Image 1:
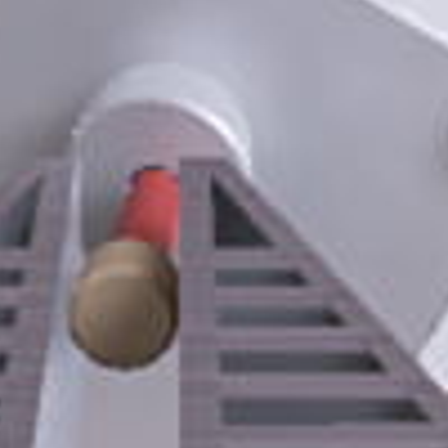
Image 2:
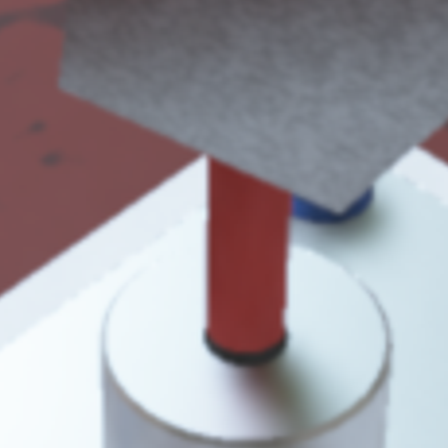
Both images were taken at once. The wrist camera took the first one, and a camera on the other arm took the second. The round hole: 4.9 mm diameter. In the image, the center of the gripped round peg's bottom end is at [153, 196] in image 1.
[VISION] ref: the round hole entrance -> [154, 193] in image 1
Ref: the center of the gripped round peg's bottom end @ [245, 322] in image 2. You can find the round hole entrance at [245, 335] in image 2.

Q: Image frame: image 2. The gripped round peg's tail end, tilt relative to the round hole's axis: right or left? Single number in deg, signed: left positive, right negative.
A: 0
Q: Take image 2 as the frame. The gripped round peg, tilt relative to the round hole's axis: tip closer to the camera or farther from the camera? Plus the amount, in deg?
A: 0°
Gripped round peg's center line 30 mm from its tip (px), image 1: [124, 313]
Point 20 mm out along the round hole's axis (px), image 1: [138, 262]
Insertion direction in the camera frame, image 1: [0.04, -0.29, 0.96]
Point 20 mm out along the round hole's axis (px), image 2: [252, 61]
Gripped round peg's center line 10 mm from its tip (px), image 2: [248, 190]
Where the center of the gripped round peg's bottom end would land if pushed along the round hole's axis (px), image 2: [245, 335]
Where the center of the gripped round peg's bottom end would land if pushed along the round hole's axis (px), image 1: [154, 193]
